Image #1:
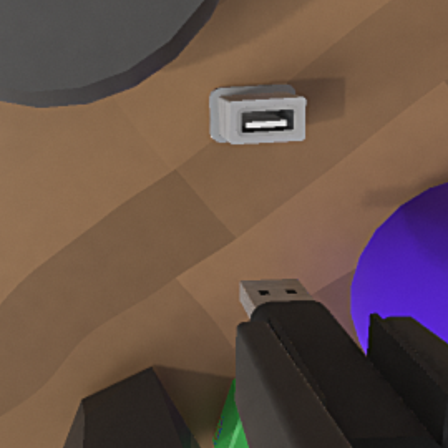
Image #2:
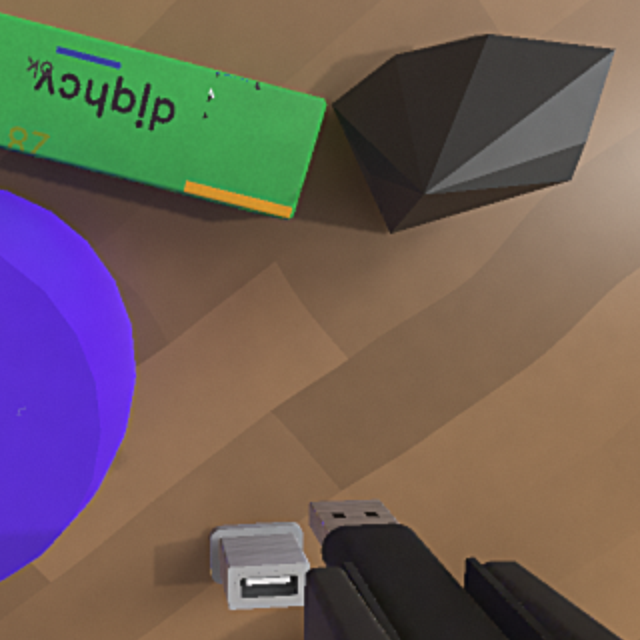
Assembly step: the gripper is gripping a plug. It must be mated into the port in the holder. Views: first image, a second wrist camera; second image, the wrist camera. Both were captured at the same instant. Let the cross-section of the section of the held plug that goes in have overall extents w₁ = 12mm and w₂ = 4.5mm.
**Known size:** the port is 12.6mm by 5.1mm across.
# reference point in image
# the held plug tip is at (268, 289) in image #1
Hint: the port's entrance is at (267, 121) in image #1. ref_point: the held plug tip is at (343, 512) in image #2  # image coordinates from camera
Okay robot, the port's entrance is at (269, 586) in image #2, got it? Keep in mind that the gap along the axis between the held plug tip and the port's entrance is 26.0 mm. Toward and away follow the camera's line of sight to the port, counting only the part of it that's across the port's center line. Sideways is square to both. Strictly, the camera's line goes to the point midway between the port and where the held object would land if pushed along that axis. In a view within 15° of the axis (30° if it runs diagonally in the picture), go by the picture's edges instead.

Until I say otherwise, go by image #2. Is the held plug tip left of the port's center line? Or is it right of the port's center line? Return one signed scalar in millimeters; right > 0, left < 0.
+19.3
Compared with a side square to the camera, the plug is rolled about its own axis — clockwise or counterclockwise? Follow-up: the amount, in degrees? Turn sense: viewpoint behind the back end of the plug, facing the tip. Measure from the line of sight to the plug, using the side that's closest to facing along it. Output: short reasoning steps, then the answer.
Across its tip, its midline runs from (308, 513) to (379, 510)
Square to the camera, that would run from (314, 530) to (373, 493)
So it's rolled about 33° clockwise
=> clockwise, 33 degrees
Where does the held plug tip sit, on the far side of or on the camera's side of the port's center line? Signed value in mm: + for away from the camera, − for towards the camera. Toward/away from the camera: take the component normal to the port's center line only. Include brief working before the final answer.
Image #2: tip at (343, 512), port at (269, 586)
Image #1: tip at (268, 289), port at (267, 121)
Let g be the gap along the axis, d the offset away from image #2's camera, and s the offset to the right in image #2
s ≈ 19.3 mm
In image #2 it looks -7.4 mm out along the axis: 0.57 g + 0.81 d - 0.09 s = -7.4
In image #1 it looks 17.0 mm out along the axis: 0.32 g - 0.77 d - 0.56 s = 17.0
Solving: g = 26.0 mm, d = -25.3 mm
=> -25.3
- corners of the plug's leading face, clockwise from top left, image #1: (239, 280), (297, 278), (296, 297), (239, 299)
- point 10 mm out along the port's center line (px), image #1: (280, 127)
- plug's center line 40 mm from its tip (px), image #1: (359, 426)
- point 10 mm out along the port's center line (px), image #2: (279, 614)
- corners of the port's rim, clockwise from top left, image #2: (240, 577), (297, 574), (297, 595), (240, 598)
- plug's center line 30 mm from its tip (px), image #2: (417, 617)
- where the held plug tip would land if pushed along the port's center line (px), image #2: (302, 453)
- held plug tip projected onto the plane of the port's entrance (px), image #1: (237, 243)
